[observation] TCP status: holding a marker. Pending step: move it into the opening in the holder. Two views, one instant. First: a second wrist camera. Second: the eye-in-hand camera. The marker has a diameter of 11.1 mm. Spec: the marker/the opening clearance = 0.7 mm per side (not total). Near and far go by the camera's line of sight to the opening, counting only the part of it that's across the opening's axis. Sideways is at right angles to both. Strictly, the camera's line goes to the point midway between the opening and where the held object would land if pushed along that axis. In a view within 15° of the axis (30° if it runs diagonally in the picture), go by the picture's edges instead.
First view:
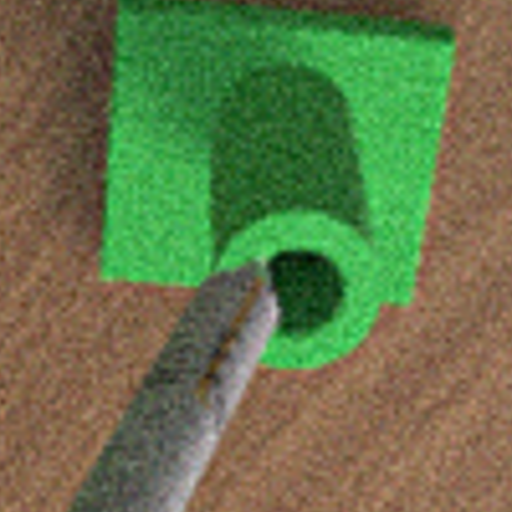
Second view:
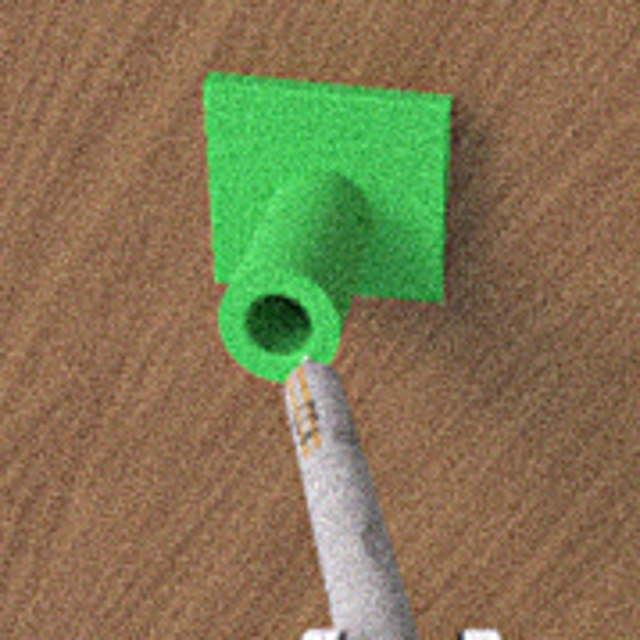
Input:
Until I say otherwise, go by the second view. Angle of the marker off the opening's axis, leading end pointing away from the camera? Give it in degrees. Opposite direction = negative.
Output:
7
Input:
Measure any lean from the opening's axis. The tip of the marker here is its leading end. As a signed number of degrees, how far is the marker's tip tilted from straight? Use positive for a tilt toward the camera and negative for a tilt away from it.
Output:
-7°
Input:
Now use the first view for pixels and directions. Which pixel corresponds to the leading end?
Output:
[261, 259]
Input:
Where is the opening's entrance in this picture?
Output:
[296, 292]
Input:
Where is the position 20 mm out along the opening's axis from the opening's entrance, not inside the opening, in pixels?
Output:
[302, 360]
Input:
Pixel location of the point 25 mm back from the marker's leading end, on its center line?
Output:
[215, 345]
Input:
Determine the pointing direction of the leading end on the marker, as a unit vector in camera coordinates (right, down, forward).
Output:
[0.25, -0.60, 0.76]
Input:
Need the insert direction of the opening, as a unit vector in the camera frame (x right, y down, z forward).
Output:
[0.00, -0.61, 0.80]
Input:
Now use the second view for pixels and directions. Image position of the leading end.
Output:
[306, 358]
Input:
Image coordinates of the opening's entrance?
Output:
[279, 327]
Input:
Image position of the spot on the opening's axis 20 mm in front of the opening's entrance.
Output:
[261, 373]
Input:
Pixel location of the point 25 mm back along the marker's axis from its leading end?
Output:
[321, 415]
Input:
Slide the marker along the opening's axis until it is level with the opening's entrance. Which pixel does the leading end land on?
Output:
[308, 354]
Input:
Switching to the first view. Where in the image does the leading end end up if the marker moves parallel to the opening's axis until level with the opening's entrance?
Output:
[261, 253]
